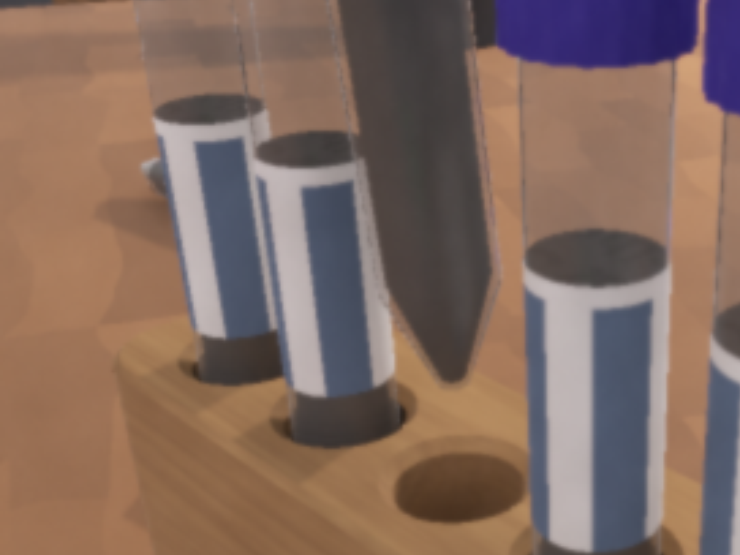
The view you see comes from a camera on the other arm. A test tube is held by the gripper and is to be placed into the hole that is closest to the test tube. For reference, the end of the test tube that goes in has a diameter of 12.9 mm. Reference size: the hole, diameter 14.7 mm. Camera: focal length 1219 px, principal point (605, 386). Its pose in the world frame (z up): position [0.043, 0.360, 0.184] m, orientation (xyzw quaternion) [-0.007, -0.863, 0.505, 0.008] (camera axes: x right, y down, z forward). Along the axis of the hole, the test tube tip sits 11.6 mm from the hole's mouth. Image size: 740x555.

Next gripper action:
Tilt the test tube's upper end 4.1° right, pivoting on its leading end. Then push it straight in.
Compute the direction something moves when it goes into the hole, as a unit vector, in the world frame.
[0.00, 0.00, -1.00]
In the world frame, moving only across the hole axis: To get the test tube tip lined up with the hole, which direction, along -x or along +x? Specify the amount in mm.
0.1 mm +x
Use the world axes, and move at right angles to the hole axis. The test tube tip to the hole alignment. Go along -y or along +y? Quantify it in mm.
0.3 mm +y
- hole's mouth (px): (458, 476)
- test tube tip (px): (454, 383)
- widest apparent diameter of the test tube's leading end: 30 px
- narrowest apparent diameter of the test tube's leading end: 14 px
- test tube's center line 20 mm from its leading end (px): (428, 205)
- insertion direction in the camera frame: [-0.01, 0.87, 0.49]
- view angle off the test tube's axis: 62.8°
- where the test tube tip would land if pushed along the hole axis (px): (460, 475)
